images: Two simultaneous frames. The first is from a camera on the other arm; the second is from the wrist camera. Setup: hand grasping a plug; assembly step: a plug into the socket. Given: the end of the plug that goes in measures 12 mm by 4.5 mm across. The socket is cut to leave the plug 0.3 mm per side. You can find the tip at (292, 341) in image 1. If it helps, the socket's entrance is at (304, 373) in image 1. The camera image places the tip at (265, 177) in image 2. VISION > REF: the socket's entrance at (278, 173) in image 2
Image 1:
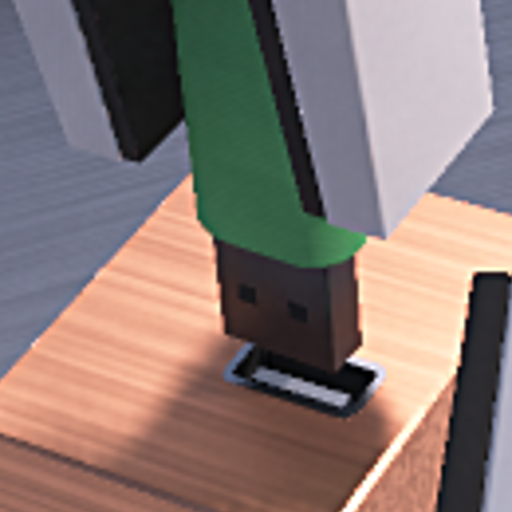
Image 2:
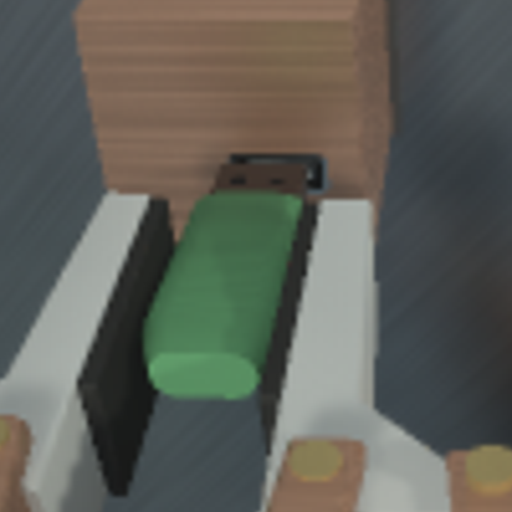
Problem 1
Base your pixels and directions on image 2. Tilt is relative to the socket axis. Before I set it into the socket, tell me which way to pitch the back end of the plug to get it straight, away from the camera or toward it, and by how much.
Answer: Away from the camera by 9.2°
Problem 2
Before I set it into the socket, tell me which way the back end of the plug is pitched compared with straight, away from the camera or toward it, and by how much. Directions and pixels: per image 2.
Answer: Toward the camera by 9.2°
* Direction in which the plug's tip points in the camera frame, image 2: [-0.01, -0.34, 0.94]
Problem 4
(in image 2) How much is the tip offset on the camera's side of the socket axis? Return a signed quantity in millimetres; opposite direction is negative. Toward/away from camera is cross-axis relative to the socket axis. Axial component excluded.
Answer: +0.5
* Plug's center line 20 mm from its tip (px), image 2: (242, 248)
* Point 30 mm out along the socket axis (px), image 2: (240, 314)
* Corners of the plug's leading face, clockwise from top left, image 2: (221, 162), (307, 163), (309, 192), (223, 191)
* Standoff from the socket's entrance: 2.6 mm
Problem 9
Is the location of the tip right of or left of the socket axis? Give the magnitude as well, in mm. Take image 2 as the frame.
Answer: 1.6 mm left
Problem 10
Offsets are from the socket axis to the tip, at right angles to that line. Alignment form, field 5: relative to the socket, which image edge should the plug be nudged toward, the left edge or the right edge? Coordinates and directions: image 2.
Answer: Right edge
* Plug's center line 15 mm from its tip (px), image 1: (279, 201)
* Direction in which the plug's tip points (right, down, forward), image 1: [0.00, 0.87, 0.50]
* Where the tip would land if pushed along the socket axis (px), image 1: (298, 361)
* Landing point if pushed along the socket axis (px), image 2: (268, 167)
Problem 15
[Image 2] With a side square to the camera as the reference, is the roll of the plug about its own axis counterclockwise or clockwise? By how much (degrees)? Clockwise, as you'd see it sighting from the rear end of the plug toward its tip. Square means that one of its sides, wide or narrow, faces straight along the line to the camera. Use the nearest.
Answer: 19.9° counterclockwise
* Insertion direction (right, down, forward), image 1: [0.11, 0.80, 0.60]
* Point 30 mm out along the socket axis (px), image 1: (233, 114)
